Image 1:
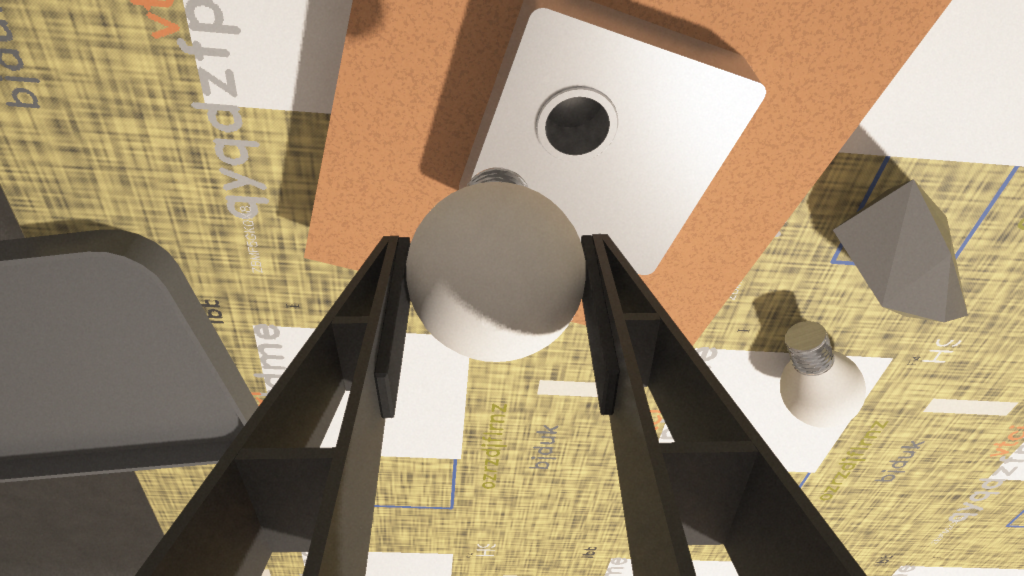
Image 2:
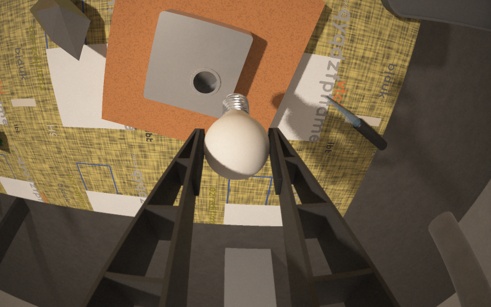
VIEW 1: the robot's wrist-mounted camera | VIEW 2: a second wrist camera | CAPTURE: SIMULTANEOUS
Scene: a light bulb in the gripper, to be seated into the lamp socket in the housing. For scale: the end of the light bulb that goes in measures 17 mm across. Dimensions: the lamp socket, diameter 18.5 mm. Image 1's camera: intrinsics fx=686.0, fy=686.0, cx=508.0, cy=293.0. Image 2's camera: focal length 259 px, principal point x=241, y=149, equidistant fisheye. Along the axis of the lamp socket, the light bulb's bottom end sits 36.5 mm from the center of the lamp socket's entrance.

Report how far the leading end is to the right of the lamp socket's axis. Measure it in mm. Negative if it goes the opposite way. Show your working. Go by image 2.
Leading end at x=235, y=103, lamp socket at x=205, y=82
Gap along the axis ≈ 36.5 mm
Pushed straight in, it lands at x=235, y=82
Its miss has a component of 30.0 px to the right
Scale that way ≈ 1.31 px/mm
Offset = 30.0 / 1.31 = 22.9 mm
Answer: 22.9

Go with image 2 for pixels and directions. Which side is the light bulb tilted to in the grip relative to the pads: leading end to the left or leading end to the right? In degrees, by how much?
1° left

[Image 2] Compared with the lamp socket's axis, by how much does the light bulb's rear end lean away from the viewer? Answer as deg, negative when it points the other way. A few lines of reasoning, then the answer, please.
If it were straight, the light bulb would be seen about 26° from end-on
It's seen about 38° from end-on
Its rear end leans 38 - 26 = 12° away from the viewer, so its leading end points toward the viewer
Answer: 12

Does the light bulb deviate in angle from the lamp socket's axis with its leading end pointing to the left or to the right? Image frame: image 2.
left
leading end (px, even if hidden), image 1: x=497, y=198
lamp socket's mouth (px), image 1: x=577, y=126
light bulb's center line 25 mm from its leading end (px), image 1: x=496, y=243
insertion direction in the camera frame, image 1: [-0.02, -0.67, 0.74]
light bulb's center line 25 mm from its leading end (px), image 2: x=236, y=130
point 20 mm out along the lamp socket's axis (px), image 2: x=202, y=92
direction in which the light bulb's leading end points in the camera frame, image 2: [-0.03, -0.74, 0.67]
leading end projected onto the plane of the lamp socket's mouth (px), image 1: x=496, y=126
